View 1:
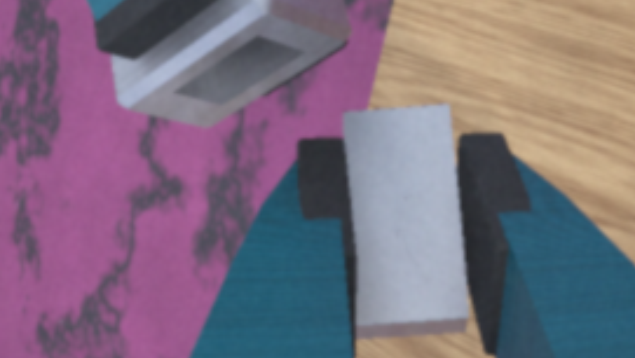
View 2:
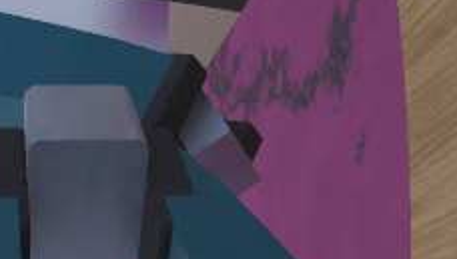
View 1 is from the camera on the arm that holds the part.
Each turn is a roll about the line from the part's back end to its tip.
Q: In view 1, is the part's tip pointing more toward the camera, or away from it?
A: Away
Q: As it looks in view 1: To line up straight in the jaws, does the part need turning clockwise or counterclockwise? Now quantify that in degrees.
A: Clockwise, 6°
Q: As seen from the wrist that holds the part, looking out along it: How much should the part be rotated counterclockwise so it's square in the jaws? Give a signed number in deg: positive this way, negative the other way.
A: -6
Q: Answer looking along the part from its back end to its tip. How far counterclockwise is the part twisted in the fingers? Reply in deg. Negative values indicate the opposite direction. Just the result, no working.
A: 6
